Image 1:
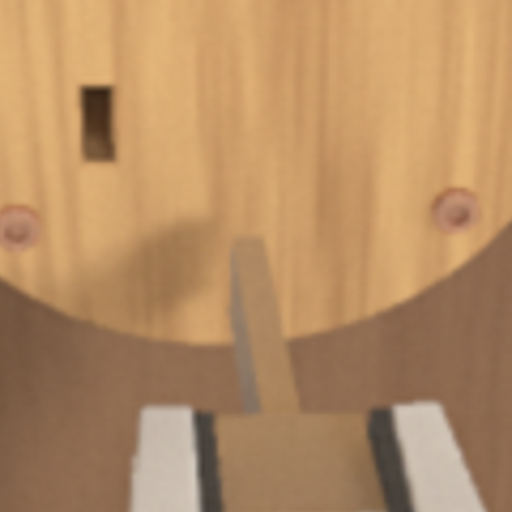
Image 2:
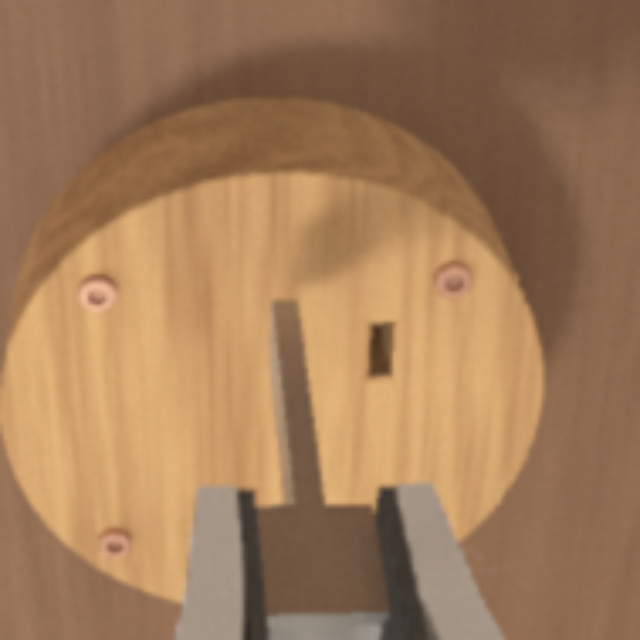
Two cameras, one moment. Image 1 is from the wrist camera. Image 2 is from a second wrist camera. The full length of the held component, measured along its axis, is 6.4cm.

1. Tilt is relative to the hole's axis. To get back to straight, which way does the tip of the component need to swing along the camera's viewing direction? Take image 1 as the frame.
Toward the camera
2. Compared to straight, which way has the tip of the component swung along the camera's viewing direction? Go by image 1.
Away from the camera
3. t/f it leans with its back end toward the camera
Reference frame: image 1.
true
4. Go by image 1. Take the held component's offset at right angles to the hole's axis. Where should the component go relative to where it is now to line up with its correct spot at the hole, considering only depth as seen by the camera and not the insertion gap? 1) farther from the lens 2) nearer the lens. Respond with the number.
2
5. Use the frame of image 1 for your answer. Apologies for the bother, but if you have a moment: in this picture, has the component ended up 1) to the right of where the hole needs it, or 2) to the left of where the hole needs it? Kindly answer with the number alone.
1
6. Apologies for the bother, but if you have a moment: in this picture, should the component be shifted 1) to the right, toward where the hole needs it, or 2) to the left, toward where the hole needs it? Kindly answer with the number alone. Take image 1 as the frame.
2
